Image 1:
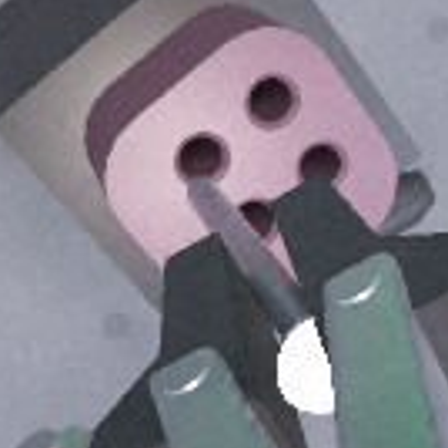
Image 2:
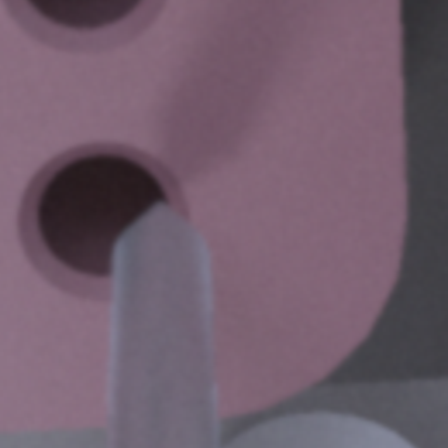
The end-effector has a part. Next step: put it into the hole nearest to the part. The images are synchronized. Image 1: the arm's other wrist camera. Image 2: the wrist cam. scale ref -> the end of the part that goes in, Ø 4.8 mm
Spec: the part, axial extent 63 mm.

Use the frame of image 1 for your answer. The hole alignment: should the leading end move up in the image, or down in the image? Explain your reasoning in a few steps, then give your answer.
Leading end at [192, 179], hole at [202, 160]
Gap along the axis ≈ 1.1 mm
Pushed straight in, it lands at [190, 177]
Its miss has a component of 16.9 px down in the image
Scale that way ≈ 6.45 px/mm
Offset = 16.9 / 6.45 = 2.6 mm
Answer: Up
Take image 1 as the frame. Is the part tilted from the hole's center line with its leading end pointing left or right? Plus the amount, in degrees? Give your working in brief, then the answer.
Leading end at [192, 179]
50 mm back along its center line: [290, 310]
If it were straight, that would be at [299, 323]
The difference has a component of 9.7 px left
At about 8.99 px/mm, that's 9.7 / 8.99 = 1.1 mm
Its rear end leans asin(1.1 / 50) = 1° that way, so its leading end points right
Answer: Right, 1 deg
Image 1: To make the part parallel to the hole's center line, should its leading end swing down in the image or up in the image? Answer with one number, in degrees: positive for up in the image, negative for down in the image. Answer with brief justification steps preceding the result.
Leading end at [192, 179]
50 mm back along its center line: [290, 310]
If it were straight, that would be at [299, 323]
The difference has a component of 13.4 px up in the image
At about 8.69 px/mm, that's 13.4 / 8.69 = 1.5 mm
Its rear end leans asin(1.5 / 50) = 2° that way, so its leading end points down in the image
Answer: 2
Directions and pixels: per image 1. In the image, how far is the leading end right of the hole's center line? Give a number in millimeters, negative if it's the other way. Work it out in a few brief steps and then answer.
Leading end at [192, 179], hole at [202, 160]
Gap along the axis ≈ 1.1 mm
Pushed straight in, it lands at [190, 177]
Its miss has a component of 11.3 px left
Scale that way ≈ 6.51 px/mm
Offset = 11.3 / 6.51 = 1.7 mm
Answer: -1.7
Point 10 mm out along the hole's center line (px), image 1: [219, 180]
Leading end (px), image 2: [160, 208]
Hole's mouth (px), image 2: [103, 222]
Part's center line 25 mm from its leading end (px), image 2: [162, 414]
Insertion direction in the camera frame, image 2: [0.16, -0.38, 0.91]
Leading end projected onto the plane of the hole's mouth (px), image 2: [160, 201]
